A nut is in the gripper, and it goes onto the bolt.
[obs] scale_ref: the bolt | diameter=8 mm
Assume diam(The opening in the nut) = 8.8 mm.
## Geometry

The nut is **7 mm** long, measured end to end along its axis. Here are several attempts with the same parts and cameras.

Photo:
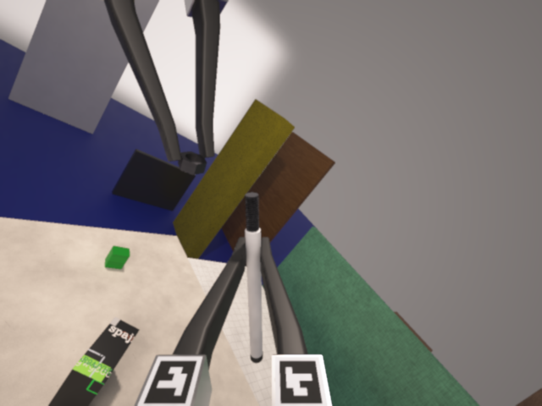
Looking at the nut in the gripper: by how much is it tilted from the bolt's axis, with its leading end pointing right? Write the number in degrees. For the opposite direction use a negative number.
-20
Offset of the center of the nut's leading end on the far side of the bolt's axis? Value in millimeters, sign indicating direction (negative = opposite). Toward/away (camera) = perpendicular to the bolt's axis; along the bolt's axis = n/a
9
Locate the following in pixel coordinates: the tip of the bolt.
(251, 194)
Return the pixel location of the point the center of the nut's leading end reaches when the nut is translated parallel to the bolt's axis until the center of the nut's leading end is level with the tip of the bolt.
(193, 193)
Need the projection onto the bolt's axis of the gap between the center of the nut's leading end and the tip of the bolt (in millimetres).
15 mm

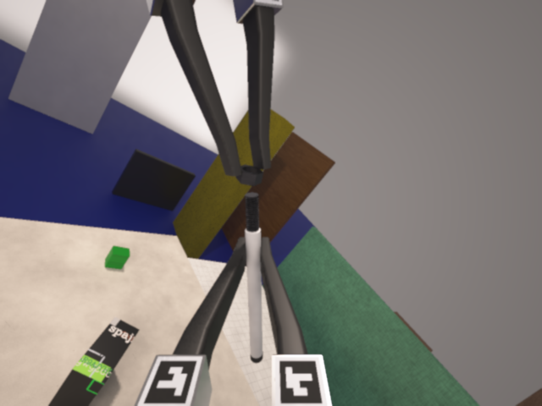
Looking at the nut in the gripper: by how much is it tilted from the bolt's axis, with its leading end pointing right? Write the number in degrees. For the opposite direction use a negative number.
-11
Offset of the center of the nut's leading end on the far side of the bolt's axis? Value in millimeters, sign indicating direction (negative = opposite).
3
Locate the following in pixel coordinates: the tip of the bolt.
(251, 194)
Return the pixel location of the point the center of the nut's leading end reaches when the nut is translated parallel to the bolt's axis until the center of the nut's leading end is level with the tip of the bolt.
(248, 192)
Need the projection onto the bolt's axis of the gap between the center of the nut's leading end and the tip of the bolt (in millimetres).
7 mm

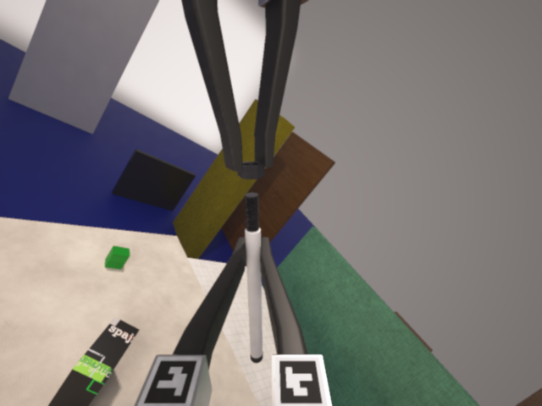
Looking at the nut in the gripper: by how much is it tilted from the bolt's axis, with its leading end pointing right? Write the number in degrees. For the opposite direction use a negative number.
0
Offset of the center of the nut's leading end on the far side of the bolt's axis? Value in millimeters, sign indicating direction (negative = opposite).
0
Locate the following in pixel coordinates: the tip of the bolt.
(251, 194)
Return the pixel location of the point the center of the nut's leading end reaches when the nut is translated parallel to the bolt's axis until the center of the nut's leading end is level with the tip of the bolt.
(251, 194)
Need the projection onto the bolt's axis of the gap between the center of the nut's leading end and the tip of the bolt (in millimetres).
11 mm
